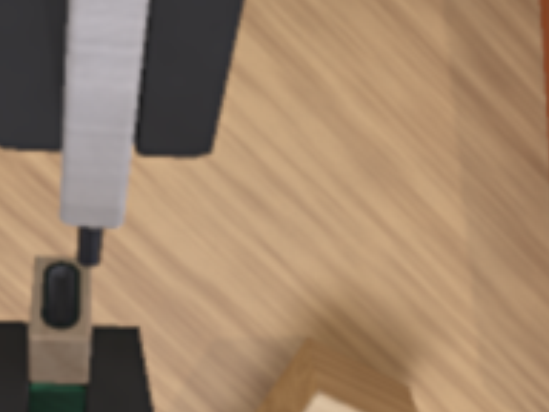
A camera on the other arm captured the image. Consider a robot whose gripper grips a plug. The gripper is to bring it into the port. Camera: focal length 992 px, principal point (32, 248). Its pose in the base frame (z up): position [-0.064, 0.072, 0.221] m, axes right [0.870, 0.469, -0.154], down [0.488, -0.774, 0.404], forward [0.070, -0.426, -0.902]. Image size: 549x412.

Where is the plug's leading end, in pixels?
(90, 240)
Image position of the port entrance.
(61, 294)
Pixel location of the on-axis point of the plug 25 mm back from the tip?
(107, 23)
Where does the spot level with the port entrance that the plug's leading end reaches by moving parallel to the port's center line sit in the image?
(85, 315)
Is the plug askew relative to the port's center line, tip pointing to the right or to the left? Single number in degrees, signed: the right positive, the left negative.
-0.3
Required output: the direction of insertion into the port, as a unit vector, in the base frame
[0.38, -0.85, -0.37]
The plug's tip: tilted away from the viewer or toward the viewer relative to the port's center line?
Toward
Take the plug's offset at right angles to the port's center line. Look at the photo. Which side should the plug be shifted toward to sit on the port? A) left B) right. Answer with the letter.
A
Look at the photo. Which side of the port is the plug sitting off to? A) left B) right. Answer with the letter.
B
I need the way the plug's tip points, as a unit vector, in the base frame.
[0.39, -0.86, -0.33]
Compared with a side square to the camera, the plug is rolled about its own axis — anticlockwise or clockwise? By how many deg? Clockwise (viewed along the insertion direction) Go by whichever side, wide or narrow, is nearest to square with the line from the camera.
Clockwise, 0.5°
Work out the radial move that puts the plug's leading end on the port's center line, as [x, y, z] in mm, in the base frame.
[-3.1, -0.4, -2.4]
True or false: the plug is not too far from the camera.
True
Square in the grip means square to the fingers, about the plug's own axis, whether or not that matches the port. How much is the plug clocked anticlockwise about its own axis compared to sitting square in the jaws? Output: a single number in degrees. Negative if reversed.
-3.0
